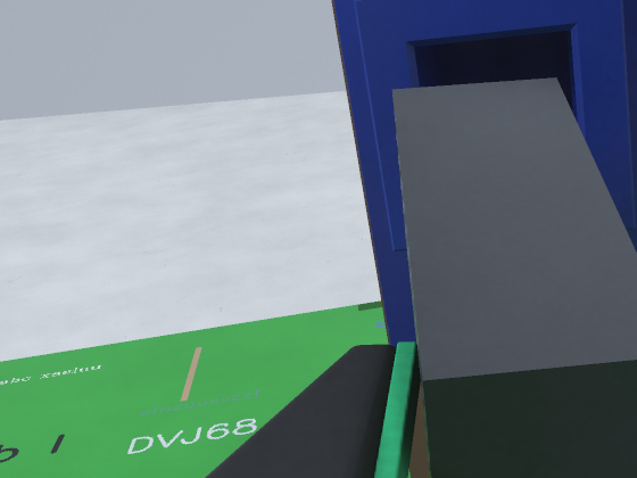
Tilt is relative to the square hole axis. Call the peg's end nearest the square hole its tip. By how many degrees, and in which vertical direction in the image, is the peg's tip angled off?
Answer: 12° up
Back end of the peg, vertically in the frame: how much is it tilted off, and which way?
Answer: 12°, down
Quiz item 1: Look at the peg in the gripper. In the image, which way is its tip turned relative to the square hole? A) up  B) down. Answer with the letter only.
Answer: A
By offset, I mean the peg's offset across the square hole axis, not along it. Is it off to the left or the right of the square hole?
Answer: left
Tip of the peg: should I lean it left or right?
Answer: Right.
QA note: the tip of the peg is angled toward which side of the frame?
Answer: Left
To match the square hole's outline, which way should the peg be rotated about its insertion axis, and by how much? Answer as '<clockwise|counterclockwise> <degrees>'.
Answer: counterclockwise 4
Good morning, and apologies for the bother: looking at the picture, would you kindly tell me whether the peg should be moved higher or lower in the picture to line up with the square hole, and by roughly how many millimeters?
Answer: Higher, by 2.6 mm
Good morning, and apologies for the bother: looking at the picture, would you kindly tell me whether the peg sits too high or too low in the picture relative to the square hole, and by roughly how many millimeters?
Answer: Too low, by 2.6 mm
